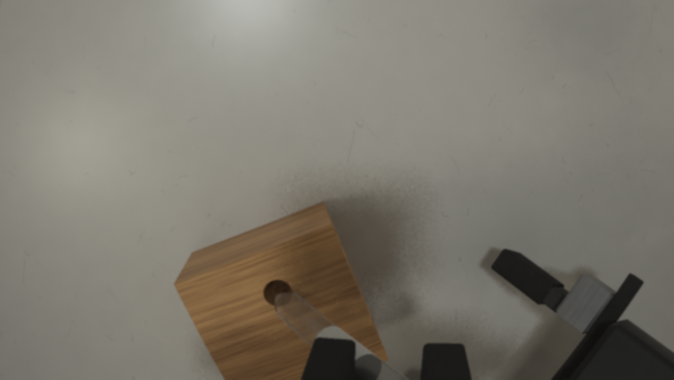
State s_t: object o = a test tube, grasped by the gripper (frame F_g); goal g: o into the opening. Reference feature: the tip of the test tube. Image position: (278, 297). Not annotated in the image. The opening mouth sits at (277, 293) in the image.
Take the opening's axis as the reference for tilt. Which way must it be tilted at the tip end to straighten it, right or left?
right
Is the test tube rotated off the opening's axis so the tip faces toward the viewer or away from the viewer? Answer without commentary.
away
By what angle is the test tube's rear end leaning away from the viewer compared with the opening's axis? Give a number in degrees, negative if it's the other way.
-3
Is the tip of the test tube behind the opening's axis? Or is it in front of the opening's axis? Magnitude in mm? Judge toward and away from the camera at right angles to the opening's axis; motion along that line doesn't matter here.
0.0 mm
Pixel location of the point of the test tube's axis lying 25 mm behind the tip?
(309, 323)
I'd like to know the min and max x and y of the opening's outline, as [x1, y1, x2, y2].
[263, 279, 292, 306]
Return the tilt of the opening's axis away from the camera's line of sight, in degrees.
23
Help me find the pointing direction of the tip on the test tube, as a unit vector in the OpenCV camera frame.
[-0.49, -0.04, 0.87]
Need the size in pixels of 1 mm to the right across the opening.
2.8
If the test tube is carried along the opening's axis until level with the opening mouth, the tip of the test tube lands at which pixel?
(278, 293)
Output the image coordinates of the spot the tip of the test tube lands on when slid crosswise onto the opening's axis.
(277, 297)
